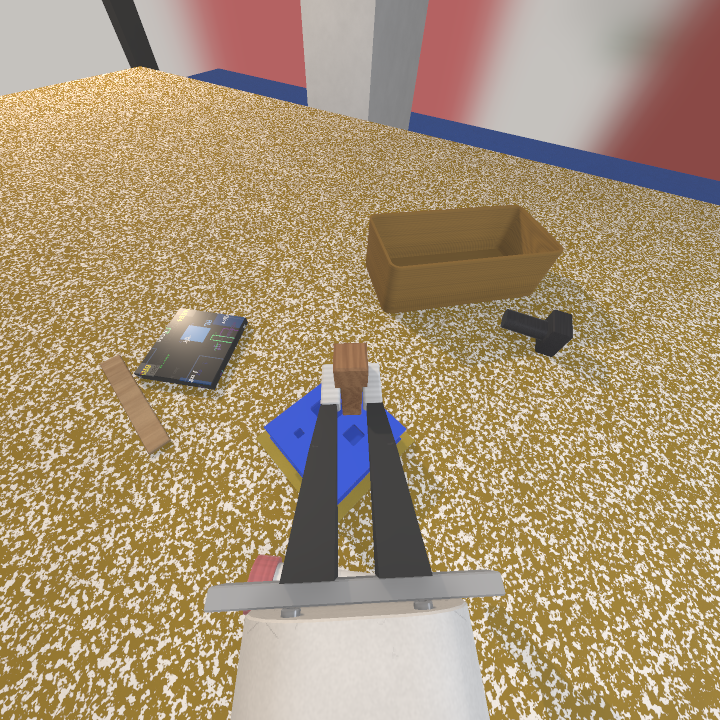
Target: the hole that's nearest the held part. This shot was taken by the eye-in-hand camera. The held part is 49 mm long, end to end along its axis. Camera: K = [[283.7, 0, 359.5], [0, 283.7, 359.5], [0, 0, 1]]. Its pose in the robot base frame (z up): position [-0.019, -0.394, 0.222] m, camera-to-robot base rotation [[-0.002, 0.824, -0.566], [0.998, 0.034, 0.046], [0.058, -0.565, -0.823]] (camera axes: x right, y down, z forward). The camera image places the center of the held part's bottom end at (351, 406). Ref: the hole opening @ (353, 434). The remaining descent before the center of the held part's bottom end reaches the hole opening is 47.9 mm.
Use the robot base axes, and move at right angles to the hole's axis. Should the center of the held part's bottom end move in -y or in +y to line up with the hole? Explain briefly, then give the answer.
Move right ≈ 2.8 mm, along [0.07, 1.00, 0.00]
Move away from the camera ≈ 1.1 mm, along [-1.00, 0.07, 0.00]
y: 2.8 × 1.0 + 1.1 × 0.07 = 2.9 mm
Answer: +y

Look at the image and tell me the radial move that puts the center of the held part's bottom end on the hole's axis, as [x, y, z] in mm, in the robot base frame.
[-0.9, 2.9, 0.0]

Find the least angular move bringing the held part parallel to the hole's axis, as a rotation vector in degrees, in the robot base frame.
[-3, 0, 0]

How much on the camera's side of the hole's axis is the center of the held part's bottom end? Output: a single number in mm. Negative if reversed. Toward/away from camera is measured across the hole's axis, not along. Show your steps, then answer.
Tip at (351, 406), hole at (353, 434)
Gap along the axis ≈ 47.9 mm
Pushed straight in, it lands at (349, 435)
Its miss has a component of 1.6 px toward the camera
Scale that way ≈ 1.39 px/mm
Offset = 1.6 / 1.39 = 1.2 mm
Answer: 1.2
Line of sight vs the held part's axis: 25 degrees
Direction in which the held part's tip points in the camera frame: [-0.01, 0.57, 0.82]
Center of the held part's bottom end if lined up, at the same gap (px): (357, 405)
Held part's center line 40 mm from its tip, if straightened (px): (354, 367)
